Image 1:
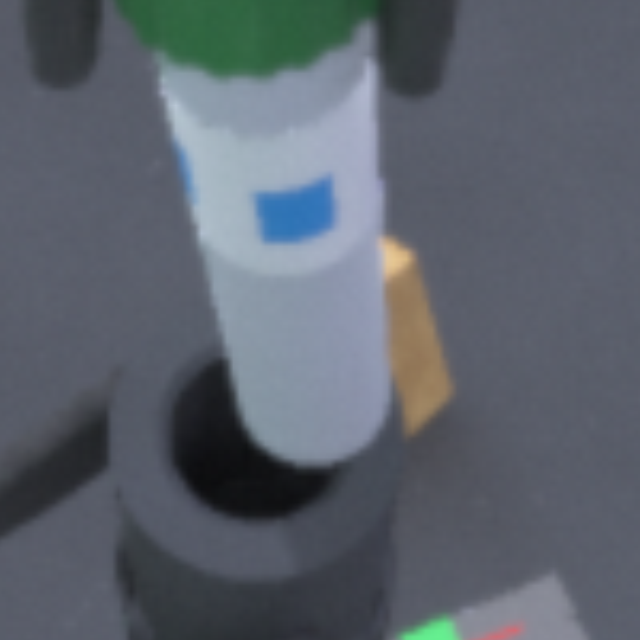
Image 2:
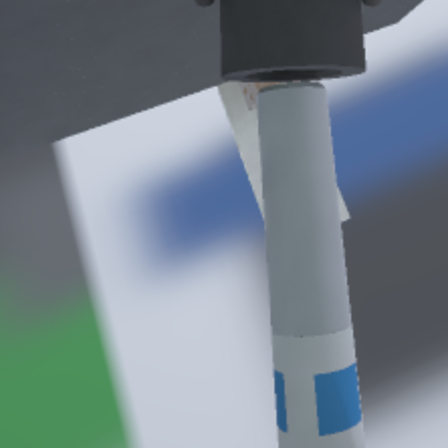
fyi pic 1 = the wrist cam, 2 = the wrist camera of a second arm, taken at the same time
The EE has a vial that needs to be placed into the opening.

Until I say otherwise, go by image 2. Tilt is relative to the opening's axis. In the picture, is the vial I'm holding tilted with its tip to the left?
Yes
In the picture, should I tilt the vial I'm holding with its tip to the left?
No
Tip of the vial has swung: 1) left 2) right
1
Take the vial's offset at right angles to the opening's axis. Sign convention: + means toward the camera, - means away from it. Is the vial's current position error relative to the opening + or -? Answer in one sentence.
The error is -.
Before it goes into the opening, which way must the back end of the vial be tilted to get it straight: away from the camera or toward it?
The back end must be tilted 4.1° away from the camera.
